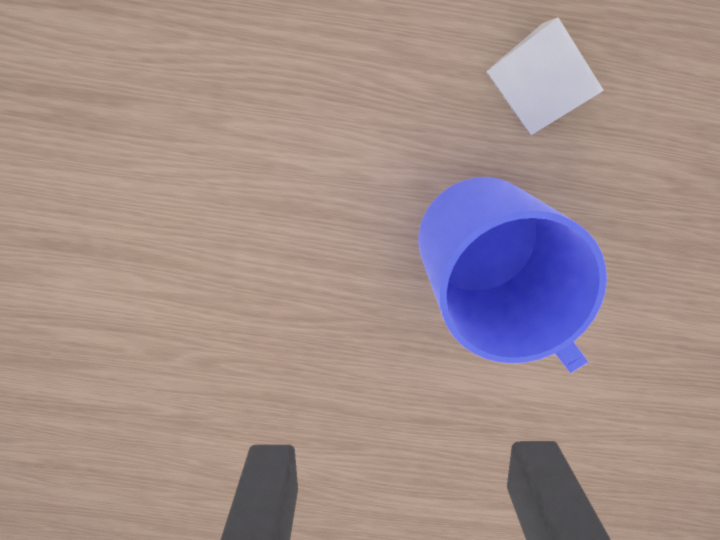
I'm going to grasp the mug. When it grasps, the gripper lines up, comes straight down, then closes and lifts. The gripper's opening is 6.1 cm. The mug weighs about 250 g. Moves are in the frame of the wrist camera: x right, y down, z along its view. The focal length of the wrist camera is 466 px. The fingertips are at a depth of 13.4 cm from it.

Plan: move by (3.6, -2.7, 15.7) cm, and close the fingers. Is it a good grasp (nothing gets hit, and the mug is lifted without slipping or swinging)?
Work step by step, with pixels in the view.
Open fingertips: (388, 319) and (486, 317)
Their height above the table: 5.3 cm
Way in: a finger hits the mug at (511, 363).
Answer: No.
